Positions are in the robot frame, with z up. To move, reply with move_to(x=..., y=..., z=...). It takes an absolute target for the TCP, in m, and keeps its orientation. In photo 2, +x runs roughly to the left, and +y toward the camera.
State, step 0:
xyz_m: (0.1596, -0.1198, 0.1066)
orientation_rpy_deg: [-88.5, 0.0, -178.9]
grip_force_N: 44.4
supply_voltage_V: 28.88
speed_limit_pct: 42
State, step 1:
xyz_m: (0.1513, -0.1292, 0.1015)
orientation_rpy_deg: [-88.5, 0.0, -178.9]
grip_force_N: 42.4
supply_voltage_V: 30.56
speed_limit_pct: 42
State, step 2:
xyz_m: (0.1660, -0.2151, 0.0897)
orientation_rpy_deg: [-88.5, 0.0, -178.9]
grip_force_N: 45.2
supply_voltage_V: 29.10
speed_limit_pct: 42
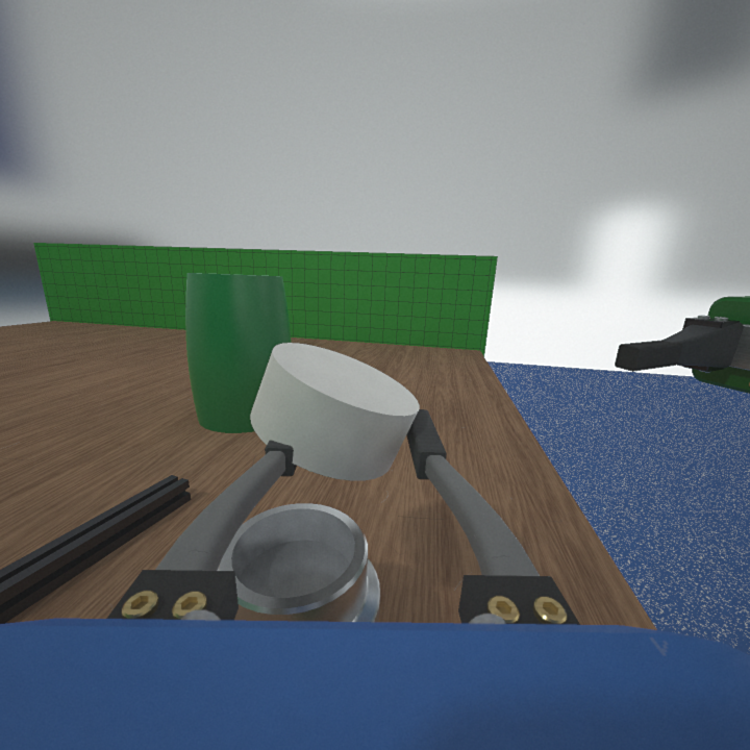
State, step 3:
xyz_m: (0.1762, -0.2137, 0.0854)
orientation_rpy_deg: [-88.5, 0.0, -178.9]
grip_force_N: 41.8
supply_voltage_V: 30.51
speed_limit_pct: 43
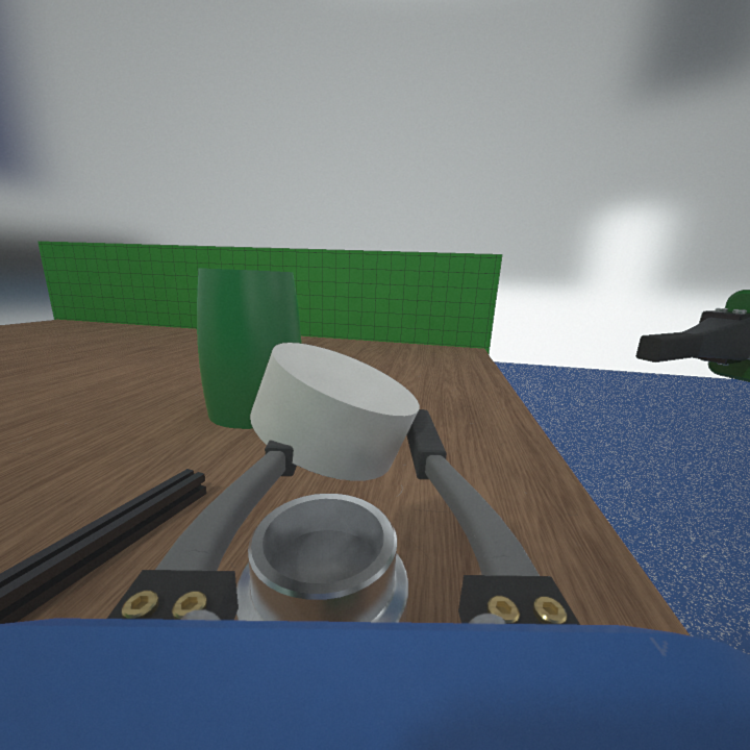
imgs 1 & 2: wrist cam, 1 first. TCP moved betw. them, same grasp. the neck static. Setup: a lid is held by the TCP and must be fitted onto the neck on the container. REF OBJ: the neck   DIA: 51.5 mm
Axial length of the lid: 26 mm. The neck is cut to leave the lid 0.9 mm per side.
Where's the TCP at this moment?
(0.1762, -0.2137, 0.0854)

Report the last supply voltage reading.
30.51 V

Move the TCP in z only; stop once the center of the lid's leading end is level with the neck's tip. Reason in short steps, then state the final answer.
Now at (0.1762, -0.2137, 0.0854)
Move by (0.0000, 0.0000, -0.0280)
x: 0.1762 + 0.0000 = 0.1762
y: -0.2137 + 0.0000 = -0.2137
z: 0.0854 - 0.0280 = 0.0574
Final answer: move_to(x=0.1762, y=-0.2137, z=0.0574)

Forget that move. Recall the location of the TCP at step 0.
(0.1596, -0.1198, 0.1066)

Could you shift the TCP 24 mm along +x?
move_to(x=0.2002, y=-0.2137, z=0.0854)
